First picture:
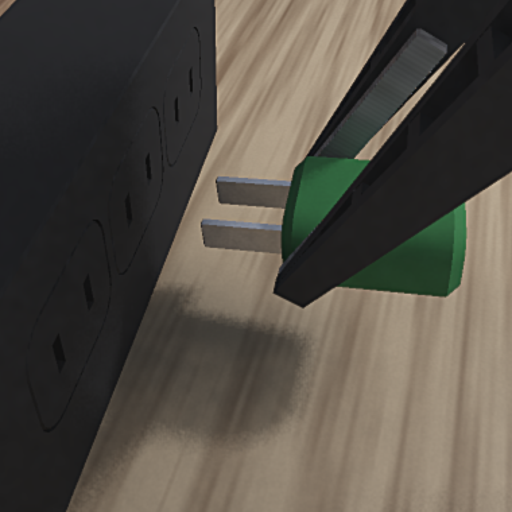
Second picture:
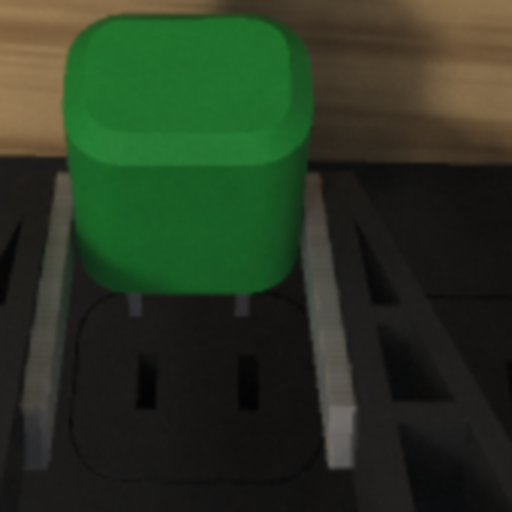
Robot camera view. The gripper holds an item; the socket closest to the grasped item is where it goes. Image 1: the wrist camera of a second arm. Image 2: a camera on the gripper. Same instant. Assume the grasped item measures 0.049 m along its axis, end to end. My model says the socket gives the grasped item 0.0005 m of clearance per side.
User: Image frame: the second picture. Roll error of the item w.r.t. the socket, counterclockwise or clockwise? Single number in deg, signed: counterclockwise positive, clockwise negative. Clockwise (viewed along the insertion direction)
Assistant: 1
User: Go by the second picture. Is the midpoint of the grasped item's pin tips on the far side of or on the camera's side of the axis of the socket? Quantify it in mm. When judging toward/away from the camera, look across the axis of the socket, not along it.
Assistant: 4.1 mm to the far side
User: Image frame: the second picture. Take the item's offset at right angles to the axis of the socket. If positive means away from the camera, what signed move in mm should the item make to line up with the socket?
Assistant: -4.1 mm
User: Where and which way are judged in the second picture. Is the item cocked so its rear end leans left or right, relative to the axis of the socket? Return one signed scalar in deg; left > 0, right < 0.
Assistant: 0
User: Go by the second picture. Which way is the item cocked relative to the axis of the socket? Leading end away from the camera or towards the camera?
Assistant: Away
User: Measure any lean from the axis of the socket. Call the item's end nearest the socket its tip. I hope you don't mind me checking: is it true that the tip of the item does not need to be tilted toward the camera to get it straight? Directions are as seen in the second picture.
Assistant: No
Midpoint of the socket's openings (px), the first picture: (138, 189)
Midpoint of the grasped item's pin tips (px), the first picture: (210, 210)
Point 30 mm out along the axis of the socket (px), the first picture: (288, 211)
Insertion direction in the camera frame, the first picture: [-0.98, -0.14, 0.14]
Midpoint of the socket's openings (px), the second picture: (197, 381)
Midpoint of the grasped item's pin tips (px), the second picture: (188, 291)
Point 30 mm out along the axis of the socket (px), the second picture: (198, 251)
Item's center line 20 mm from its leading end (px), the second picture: (188, 212)
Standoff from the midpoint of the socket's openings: 14.2 mm
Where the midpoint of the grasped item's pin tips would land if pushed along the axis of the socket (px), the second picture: (188, 350)
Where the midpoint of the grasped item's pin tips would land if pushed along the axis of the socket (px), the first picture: (142, 200)
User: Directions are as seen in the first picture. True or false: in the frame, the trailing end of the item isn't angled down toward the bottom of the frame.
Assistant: True
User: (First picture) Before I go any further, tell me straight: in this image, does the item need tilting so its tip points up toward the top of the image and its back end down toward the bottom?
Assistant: Yes
